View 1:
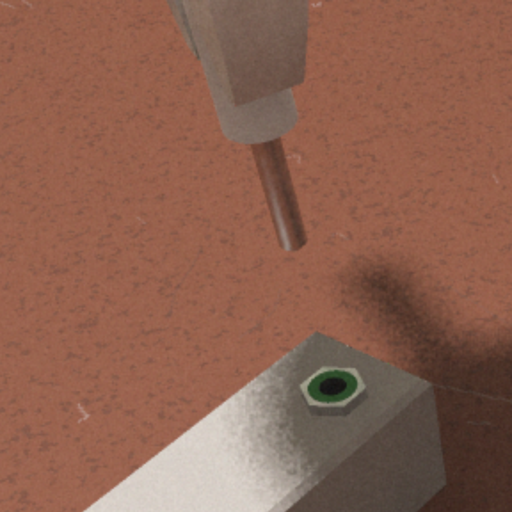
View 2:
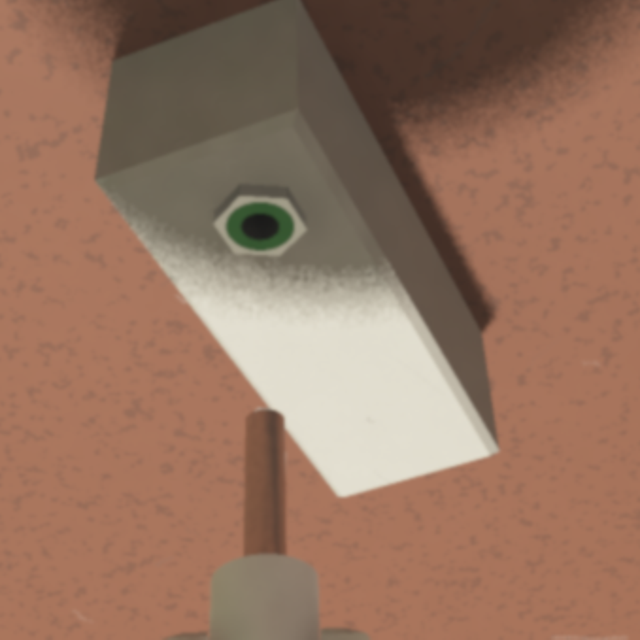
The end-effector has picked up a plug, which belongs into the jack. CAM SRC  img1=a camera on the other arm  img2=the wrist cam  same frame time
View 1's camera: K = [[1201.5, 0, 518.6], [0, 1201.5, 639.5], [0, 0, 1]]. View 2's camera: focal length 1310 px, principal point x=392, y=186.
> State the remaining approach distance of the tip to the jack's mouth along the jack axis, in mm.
25.8 mm

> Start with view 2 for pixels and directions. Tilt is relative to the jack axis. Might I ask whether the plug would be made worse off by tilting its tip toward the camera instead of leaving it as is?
Yes

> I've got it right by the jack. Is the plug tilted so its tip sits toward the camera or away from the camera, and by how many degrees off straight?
Tip toward the camera, 2.7°

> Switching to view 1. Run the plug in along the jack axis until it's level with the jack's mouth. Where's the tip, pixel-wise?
x=327, y=391

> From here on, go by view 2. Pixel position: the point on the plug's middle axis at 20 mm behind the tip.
x=264, y=601

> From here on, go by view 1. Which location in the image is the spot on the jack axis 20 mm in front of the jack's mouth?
x=308, y=275

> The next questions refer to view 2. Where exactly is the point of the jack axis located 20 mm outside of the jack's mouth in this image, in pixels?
x=258, y=363

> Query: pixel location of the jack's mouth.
x=260, y=226

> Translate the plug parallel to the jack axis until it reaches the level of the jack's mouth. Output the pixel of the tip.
x=266, y=234

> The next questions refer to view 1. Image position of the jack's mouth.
x=332, y=386

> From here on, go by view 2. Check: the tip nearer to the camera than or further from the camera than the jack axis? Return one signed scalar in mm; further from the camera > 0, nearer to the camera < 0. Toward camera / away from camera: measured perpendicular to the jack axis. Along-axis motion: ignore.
1.2

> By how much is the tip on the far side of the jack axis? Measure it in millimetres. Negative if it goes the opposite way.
1.2

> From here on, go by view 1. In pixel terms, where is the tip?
x=294, y=245

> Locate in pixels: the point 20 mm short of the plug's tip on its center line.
x=255, y=107

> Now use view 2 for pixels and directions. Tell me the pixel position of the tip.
x=265, y=415

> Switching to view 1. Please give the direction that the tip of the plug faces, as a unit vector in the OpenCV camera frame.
[0.09, 0.60, 0.79]

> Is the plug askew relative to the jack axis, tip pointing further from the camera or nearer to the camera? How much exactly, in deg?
further, 1.0°
